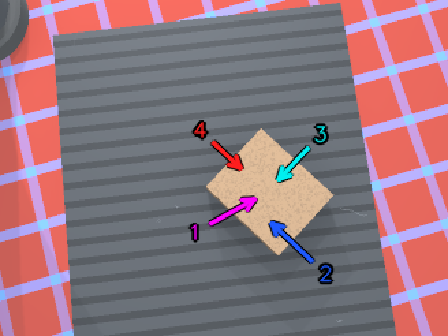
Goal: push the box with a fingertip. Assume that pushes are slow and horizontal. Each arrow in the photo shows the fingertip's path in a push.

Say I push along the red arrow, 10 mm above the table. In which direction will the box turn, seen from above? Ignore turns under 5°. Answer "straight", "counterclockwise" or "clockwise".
straight
